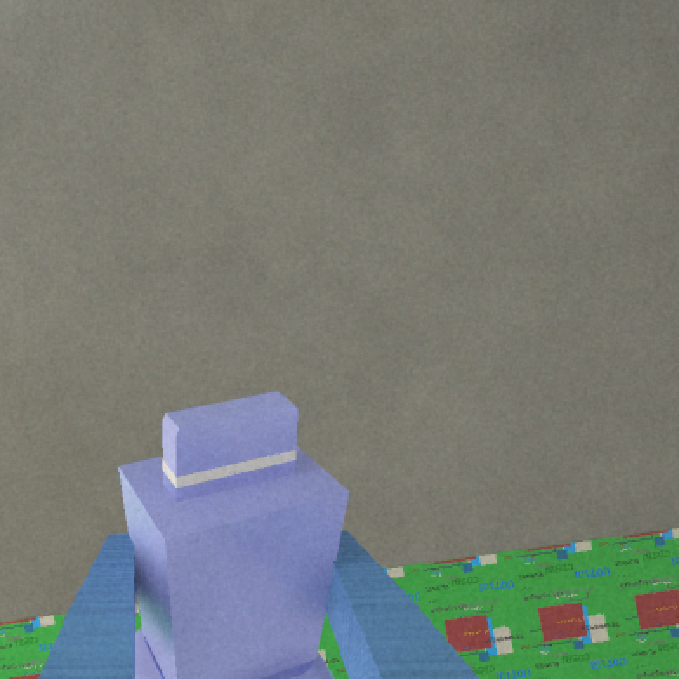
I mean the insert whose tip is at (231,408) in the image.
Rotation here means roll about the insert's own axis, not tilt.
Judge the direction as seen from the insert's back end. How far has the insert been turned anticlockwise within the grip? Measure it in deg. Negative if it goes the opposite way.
-20
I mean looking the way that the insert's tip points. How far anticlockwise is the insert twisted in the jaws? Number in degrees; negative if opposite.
-20
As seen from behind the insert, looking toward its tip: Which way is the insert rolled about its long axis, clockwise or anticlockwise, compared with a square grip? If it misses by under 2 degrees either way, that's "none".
clockwise
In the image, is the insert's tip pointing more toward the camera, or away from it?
toward
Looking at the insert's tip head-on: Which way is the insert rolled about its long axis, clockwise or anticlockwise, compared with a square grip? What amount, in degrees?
20 degrees anticlockwise
